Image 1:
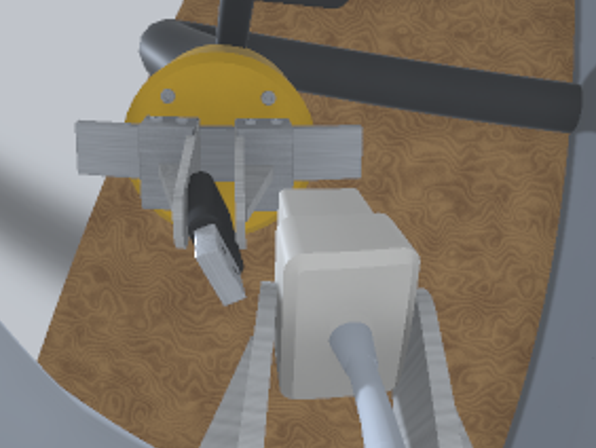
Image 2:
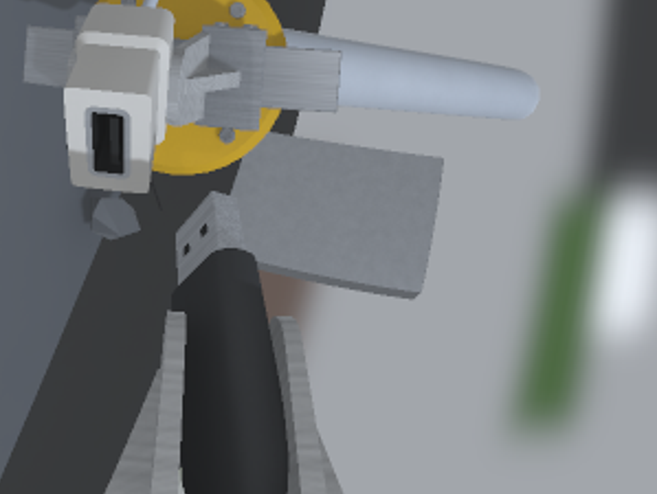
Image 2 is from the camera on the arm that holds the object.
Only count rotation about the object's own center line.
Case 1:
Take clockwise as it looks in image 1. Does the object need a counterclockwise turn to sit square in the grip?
no
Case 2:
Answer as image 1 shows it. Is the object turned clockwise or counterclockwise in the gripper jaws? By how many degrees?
counterclockwise, 24°
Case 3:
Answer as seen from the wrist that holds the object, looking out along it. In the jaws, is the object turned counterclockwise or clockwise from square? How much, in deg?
clockwise, 24°
